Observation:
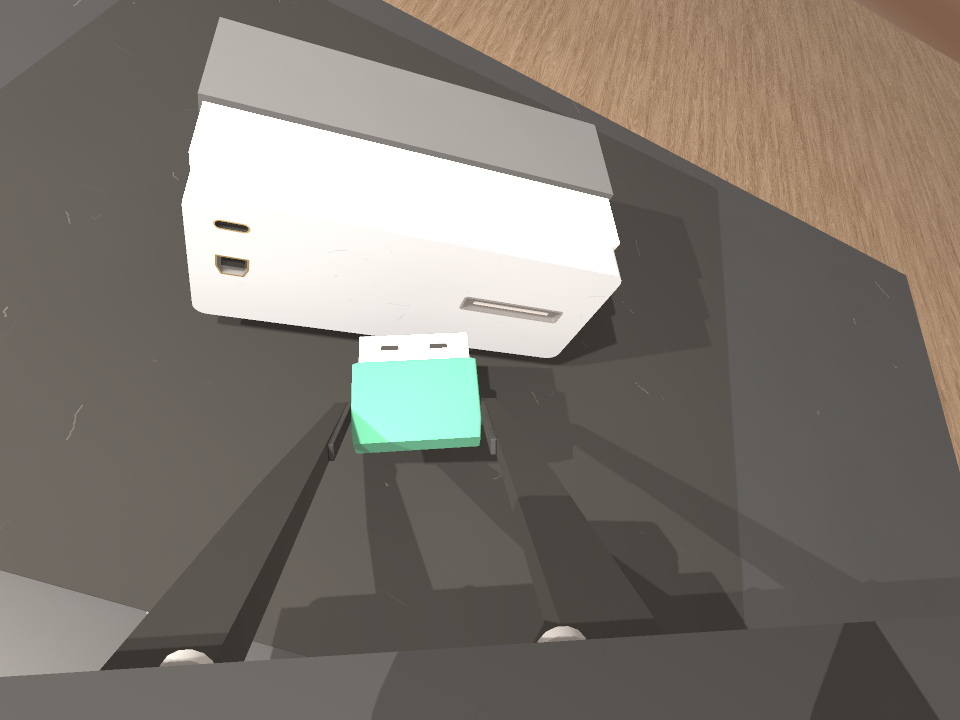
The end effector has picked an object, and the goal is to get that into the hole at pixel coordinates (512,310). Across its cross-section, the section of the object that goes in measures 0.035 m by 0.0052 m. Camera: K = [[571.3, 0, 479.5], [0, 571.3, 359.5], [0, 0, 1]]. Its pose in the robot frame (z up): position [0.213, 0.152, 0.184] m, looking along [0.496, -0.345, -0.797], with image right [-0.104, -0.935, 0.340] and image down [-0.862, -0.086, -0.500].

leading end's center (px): (413, 338)
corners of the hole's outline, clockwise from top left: (466, 297), (561, 313), (553, 322), (461, 307)
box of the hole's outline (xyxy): [461, 297, 561, 322]
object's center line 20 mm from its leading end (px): (415, 392)
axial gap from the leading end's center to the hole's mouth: 13 mm
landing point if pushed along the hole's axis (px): (413, 307)
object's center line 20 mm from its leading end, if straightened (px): (414, 392)

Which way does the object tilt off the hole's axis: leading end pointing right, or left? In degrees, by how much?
left, 1°

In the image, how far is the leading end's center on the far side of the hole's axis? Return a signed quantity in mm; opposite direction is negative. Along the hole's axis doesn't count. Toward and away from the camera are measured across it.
-6

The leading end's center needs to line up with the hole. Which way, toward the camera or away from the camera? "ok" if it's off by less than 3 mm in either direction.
away

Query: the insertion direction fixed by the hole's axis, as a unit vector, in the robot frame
[1.00, -0.03, 0.00]

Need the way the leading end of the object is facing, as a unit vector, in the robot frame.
[1.00, -0.01, 0.01]

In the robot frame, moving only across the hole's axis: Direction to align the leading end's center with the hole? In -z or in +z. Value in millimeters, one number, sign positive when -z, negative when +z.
-7

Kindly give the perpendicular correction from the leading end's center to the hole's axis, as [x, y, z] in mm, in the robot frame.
[-1.2, -33.7, 6.6]

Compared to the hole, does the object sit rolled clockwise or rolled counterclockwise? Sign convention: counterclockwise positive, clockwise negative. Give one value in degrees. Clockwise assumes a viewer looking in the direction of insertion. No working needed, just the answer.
+17

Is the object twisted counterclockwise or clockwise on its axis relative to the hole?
counterclockwise
